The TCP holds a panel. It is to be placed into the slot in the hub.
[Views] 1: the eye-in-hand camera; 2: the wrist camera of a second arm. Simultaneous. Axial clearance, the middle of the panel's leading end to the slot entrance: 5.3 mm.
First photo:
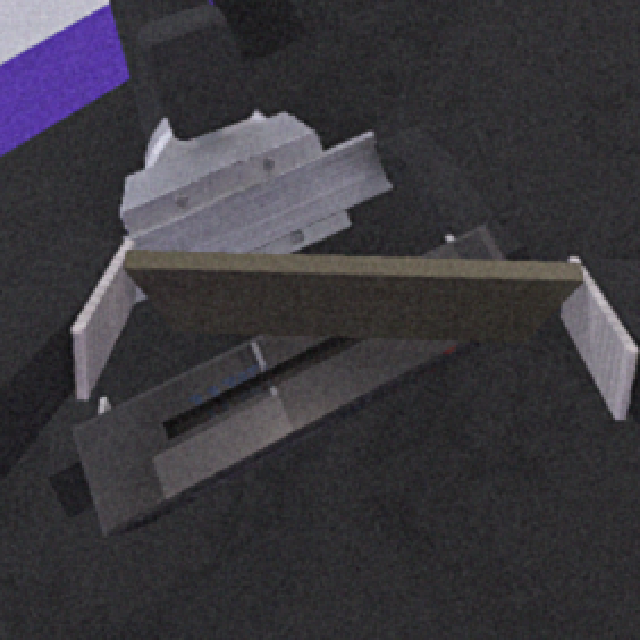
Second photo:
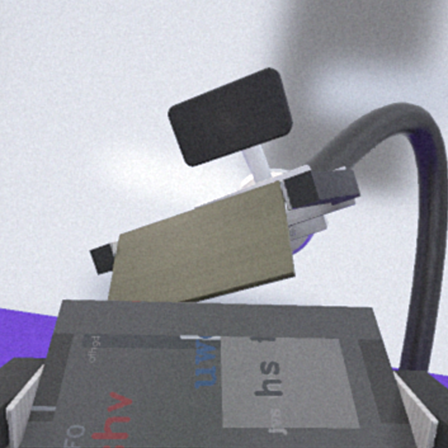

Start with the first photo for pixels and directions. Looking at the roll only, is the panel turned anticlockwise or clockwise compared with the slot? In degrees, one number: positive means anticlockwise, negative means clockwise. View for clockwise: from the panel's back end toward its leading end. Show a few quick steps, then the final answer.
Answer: Across its leading end, its midline runs from [176, 325] to [522, 335]
Matched to the slot, that would run from [186, 413] to [495, 255]
So it's rolled about 28° clockwise
Answer: -28
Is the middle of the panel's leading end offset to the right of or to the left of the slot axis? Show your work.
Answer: Leading end at [349, 330], slot at [327, 349]
Gap along the axis ≈ 5.3 mm
Pushed straight in, it lands at [347, 335]
Its miss has a component of 20.0 px to the right
Scale that way ≈ 5.43 px/mm
Offset = 20.0 / 5.43 = 3.7 mm
Answer: right
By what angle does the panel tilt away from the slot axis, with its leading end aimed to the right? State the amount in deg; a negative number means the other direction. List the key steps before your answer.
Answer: Leading end at [349, 330]
30 mm back along its center line: [351, 281]
If it were straight, that would be at [359, 293]
The difference has a component of 7.3 px to the left
At about 6.97 px/mm, that's 7.3 / 6.97 = 1.0 mm
Its back end leans asin(1.0 / 30) = 2° that way, so its leading end points to the right
Answer: 2
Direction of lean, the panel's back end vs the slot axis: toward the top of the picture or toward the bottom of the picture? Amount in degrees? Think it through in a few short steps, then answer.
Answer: Leading end at [349, 330]
30 mm back along its center line: [351, 281]
If it were straight, that would be at [359, 293]
The difference has a component of 12.2 px toward the top of the picture
At about 7.04 px/mm, that's 12.2 / 7.04 = 1.7 mm
Its back end leans asin(1.7 / 30) = 3° that way, so its leading end points toward the bottom of the picture
Answer: 3 deg up
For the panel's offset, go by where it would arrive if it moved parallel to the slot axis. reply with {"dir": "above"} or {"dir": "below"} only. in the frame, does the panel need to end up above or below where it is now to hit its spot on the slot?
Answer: {"dir": "below"}
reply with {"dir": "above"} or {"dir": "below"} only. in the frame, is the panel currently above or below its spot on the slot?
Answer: {"dir": "above"}
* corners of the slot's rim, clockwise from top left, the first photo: [162, 422], [469, 267], [477, 282], [168, 440]
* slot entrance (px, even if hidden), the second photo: [207, 317]
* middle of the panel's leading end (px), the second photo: [192, 301]
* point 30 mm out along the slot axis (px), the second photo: [207, 243]
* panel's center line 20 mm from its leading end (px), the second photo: [194, 249]
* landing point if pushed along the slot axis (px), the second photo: [192, 315]
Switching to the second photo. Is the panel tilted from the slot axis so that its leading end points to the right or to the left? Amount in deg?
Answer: 0 deg
